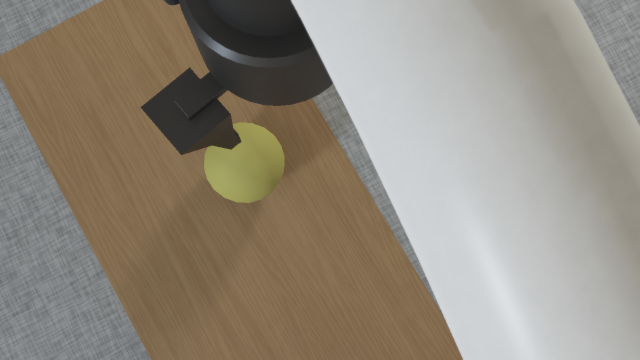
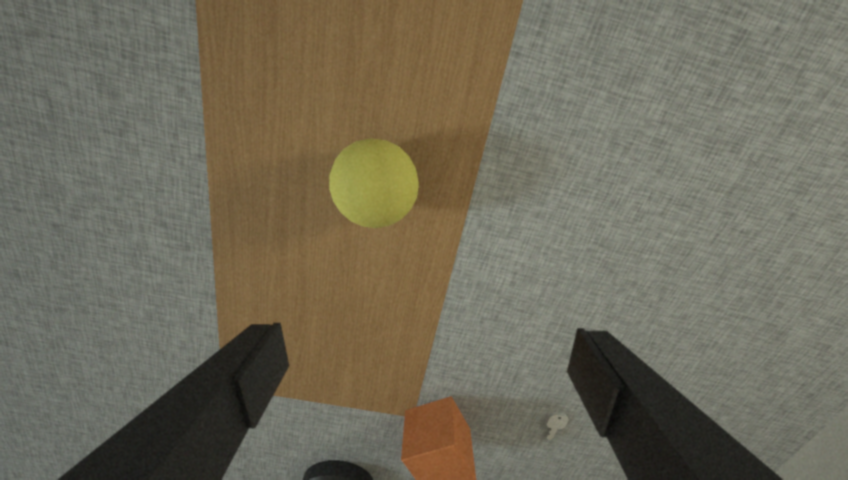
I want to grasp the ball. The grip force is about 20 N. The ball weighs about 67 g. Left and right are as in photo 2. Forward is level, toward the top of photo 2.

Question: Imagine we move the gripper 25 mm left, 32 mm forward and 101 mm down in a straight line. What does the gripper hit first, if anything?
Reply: Nothing
